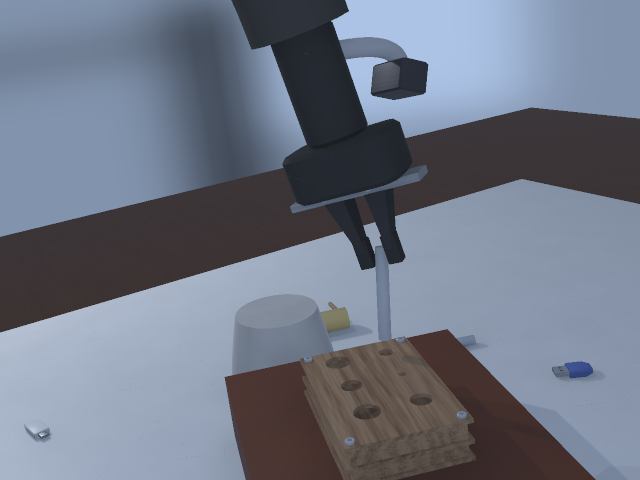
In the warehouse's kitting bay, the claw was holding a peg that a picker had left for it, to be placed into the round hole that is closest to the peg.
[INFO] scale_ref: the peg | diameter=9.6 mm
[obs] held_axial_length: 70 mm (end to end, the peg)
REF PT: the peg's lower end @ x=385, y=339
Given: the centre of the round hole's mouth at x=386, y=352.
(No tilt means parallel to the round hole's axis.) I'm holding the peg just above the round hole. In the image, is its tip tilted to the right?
No
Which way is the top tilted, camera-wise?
Away from the camera.
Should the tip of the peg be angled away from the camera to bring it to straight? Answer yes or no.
yes
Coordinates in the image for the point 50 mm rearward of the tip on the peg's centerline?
x=382, y=273
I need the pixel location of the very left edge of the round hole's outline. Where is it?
x=378, y=352
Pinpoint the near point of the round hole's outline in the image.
x=386, y=355
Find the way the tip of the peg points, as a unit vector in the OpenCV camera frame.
[0.05, 0.99, 0.14]
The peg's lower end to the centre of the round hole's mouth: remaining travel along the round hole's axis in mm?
11.1 mm
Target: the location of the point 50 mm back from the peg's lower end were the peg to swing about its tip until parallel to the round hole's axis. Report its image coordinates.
x=378, y=277
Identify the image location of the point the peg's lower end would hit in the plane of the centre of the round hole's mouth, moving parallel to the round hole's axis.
x=386, y=352
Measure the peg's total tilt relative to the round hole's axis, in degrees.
11 degrees
